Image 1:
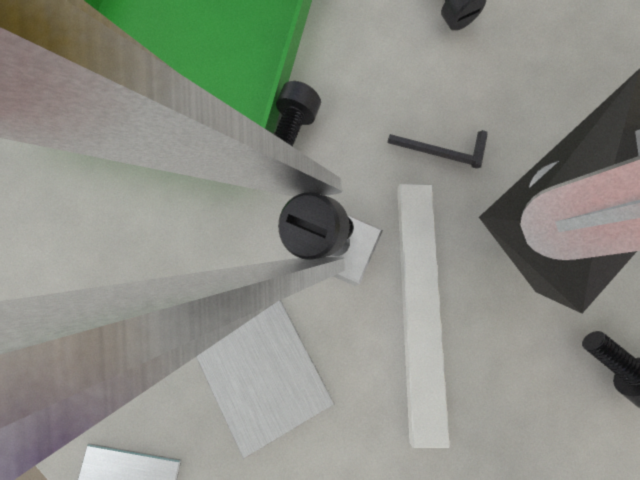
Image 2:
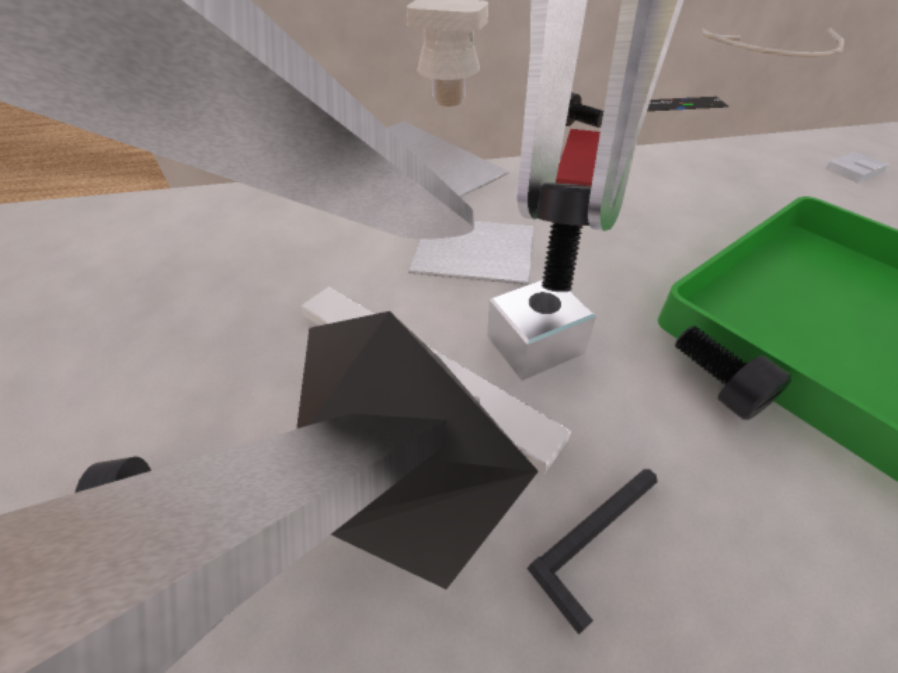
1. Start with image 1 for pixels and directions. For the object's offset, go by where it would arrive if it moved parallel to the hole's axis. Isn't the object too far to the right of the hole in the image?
Yes
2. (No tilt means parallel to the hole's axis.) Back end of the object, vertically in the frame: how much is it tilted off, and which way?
11°, down
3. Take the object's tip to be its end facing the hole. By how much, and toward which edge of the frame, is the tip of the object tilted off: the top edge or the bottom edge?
11° toward the top edge
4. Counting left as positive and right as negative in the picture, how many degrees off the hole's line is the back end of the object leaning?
22°
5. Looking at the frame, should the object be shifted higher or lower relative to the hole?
Lower
